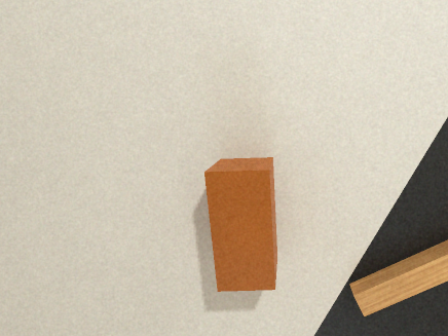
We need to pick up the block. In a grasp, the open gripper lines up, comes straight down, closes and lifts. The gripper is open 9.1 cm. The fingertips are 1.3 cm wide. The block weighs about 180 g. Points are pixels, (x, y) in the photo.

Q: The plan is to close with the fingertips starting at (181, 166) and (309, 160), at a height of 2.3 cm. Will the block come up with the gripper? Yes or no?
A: Yes
